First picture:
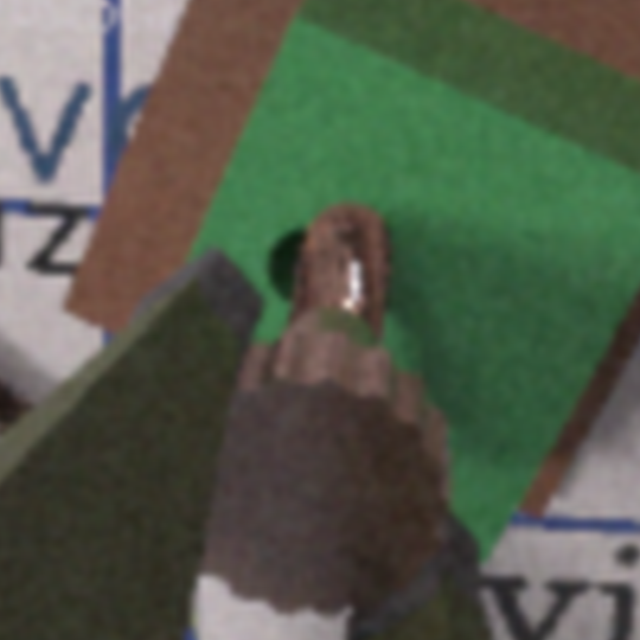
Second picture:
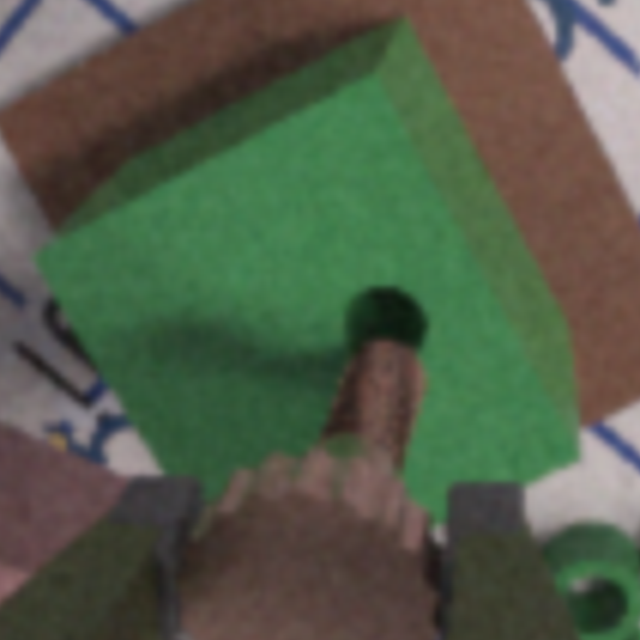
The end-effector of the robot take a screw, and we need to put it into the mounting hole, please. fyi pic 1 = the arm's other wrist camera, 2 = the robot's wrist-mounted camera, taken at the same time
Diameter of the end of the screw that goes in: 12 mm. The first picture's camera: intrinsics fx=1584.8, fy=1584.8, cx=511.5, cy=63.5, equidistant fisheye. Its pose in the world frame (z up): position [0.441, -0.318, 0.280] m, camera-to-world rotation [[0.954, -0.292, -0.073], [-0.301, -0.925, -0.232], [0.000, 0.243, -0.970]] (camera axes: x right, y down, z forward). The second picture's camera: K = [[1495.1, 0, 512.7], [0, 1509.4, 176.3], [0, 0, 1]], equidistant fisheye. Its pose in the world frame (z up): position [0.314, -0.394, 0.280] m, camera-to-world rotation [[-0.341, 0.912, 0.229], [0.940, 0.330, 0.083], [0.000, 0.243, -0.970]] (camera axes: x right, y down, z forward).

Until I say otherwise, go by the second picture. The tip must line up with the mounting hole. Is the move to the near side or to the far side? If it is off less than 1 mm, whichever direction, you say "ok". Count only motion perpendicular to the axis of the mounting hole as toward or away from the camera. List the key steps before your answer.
The second picture: tip at (387, 376), mounting hole at (385, 326)
The first picture: tip at (350, 240), mounting hole at (310, 269)
Let g be the gap along the axis, d the offset away from the second picture's camera, and s the offset to the right in the second picture
s ≈ 1.9 mm
In the second picture it looks 7.2 mm out along the axis: 0.35 g + 0.94 d - 0.01 s = 7.2
In the first picture it looks -5.5 mm out along the axis: 0.39 g - 0.63 d - 0.67 s = -5.5
Solving: g = 1.0 mm, d = 7.3 mm
Final answer: Near side
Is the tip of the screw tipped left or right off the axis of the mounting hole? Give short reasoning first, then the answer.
Tip at (387, 376)
50 mm back along its center line: (332, 534)
If it were straight, that would be at (353, 535)
The difference has a component of 21.1 px left
At about 8.59 px/mm, that's 21.1 / 8.59 = 2.5 mm
Its rear end leans asin(2.5 / 50) = 3° that way, so its tip points right
Final answer: Right
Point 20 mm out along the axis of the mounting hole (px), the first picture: (291, 325)
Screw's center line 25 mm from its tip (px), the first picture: (336, 318)
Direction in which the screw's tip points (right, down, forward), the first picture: [-0.03, -0.28, 0.96]
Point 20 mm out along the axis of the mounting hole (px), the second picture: (372, 376)
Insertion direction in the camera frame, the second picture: [0.00, -0.24, 0.97]
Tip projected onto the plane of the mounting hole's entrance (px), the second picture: (387, 374)
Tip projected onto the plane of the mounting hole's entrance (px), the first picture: (350, 237)
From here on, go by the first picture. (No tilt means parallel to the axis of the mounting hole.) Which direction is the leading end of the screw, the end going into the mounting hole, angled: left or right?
left
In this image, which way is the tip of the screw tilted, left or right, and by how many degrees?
Left, 2 degrees
